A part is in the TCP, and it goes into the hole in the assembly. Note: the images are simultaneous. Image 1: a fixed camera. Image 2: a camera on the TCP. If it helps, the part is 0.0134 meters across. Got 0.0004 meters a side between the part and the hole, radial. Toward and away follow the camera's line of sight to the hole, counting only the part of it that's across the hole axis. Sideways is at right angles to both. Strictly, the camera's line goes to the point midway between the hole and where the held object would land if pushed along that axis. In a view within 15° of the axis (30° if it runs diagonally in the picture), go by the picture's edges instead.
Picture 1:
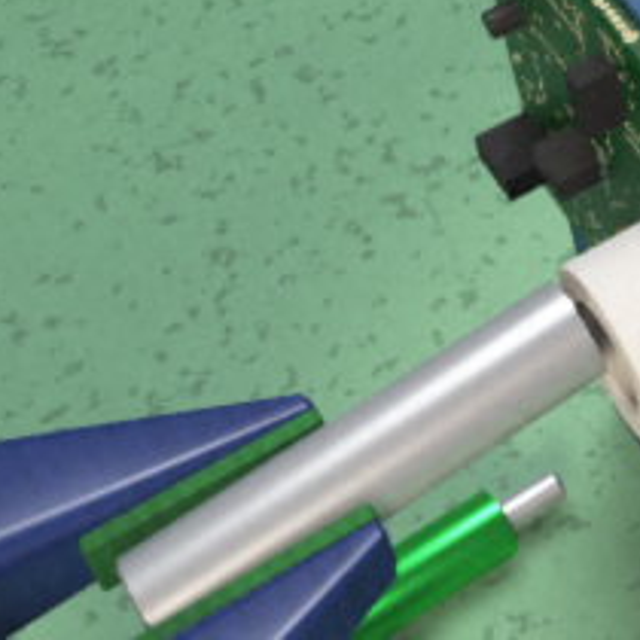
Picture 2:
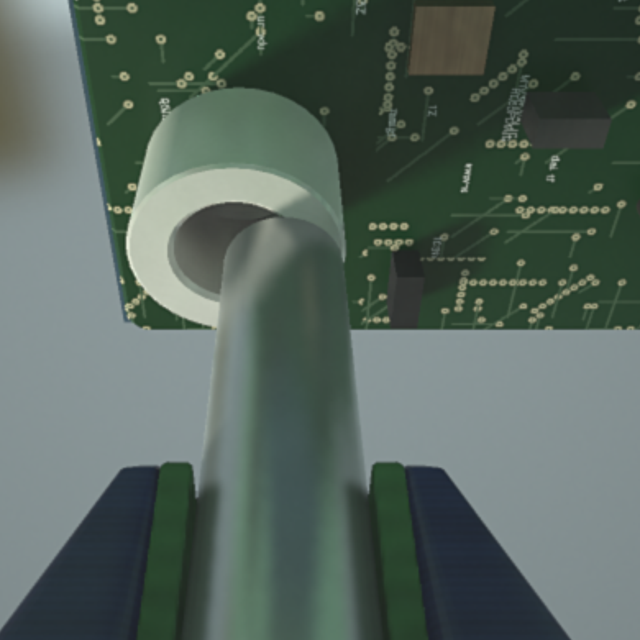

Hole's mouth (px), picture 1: [606, 357]
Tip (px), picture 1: [578, 326]
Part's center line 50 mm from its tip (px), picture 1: [198, 575]
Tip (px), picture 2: [283, 267]
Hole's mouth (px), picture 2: [236, 255]
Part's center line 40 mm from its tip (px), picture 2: [282, 612]
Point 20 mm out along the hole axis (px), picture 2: [226, 399]
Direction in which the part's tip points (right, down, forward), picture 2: [0.00, -0.52, 0.85]
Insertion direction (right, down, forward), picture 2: [0.00, -0.61, 0.79]
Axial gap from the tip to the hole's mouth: 0.8 mm
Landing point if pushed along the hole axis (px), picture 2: [283, 262]
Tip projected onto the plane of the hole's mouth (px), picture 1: [584, 322]
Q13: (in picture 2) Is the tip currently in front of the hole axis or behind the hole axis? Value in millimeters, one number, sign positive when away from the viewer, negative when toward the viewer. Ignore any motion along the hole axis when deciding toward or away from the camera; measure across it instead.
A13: 0.8
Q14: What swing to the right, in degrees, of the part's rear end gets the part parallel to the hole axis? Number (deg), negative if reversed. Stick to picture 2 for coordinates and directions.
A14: 0.5
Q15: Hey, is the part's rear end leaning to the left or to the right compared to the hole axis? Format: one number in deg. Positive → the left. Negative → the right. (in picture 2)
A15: 0.5
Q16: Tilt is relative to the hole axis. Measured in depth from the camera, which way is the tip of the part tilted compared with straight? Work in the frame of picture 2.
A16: Away from the camera
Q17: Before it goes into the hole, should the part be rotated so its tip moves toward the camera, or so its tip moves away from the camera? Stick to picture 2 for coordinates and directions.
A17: It should be rotated so its tip moves toward the camera.
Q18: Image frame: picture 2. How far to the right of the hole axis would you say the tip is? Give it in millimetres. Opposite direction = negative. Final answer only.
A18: 5.4
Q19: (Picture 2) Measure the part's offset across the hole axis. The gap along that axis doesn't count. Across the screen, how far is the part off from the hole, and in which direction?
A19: 5.4 mm to the right
